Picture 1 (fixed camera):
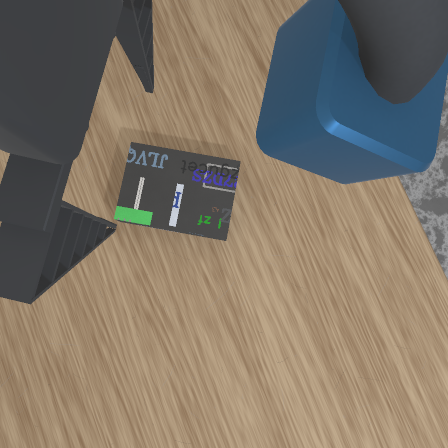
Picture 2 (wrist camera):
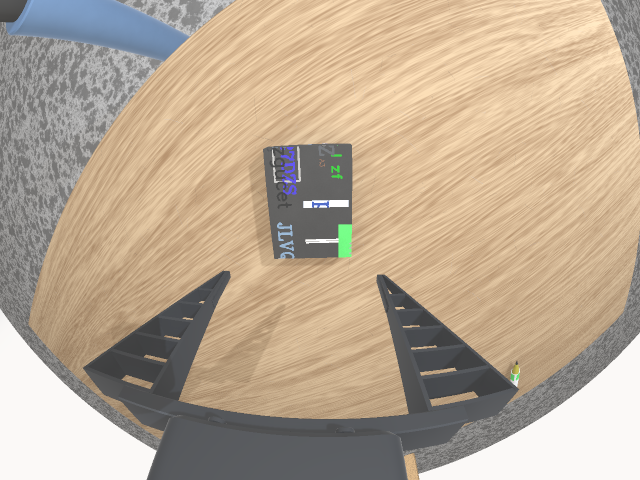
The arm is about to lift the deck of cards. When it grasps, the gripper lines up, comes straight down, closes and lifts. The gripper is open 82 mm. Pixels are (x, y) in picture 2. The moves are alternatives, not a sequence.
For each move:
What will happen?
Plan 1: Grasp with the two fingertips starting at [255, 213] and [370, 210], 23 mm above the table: The fingers miss it, and close on air.
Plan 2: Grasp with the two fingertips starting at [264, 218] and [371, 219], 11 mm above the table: It's held firmly, and lifts cleanly.
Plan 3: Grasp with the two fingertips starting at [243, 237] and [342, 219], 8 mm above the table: A finger hits the deck of cards on the way in.
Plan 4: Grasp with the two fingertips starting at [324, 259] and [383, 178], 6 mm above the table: It slips out as the fingers close.
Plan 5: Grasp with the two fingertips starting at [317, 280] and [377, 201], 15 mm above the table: It slips out as the fingers close.
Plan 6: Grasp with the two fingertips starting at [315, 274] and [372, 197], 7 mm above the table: It slips out as the fingers close.
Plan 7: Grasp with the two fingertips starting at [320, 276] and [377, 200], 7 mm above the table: A finger catches its edge, and pushes it aside.
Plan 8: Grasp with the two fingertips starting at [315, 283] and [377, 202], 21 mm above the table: The fingers miss it, and close on air.
